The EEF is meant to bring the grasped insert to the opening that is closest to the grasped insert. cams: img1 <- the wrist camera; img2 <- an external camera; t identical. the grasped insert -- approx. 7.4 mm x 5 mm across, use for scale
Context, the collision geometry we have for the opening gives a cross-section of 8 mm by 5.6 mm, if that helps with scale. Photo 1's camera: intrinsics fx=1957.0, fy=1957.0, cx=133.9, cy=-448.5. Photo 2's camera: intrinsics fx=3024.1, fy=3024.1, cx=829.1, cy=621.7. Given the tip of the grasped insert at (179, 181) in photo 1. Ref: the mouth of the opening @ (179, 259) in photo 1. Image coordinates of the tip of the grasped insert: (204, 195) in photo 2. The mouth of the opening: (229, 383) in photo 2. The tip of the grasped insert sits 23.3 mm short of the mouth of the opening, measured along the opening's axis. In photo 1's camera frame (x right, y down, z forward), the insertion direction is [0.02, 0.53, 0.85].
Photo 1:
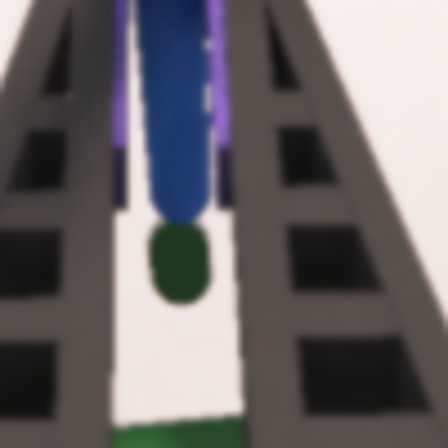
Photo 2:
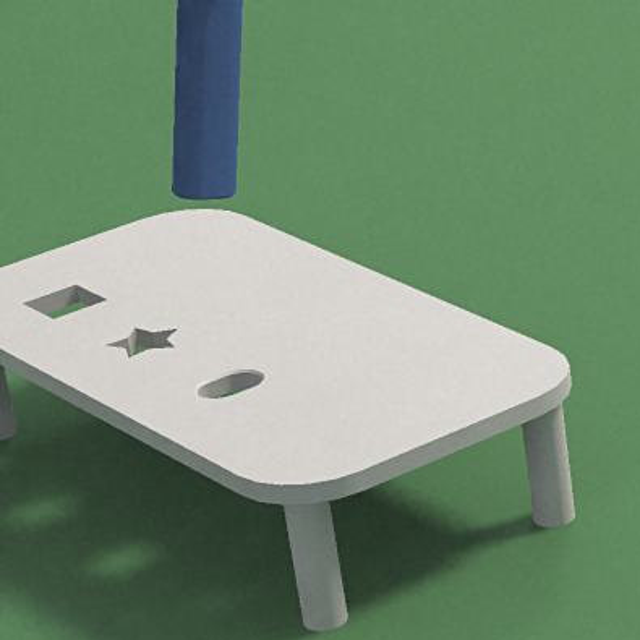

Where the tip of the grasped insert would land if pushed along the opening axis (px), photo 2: (236, 381)
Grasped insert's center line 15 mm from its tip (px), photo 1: (173, 82)
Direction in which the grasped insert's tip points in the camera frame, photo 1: [0.05, 0.71, 0.71]
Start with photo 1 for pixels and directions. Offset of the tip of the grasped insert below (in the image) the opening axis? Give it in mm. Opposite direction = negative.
-1
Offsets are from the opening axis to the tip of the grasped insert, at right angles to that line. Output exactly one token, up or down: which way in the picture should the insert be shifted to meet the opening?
down
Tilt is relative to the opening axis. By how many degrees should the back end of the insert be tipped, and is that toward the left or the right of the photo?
1.7°, toward the right.
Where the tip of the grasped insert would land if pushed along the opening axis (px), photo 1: (179, 248)
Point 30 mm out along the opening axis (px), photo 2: (186, 141)
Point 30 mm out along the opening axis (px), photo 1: (181, 171)
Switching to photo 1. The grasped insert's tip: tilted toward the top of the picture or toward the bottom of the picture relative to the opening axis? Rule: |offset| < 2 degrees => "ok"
Down
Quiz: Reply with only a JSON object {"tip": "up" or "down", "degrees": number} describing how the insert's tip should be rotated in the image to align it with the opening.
{"tip": "up", "degrees": 13.2}
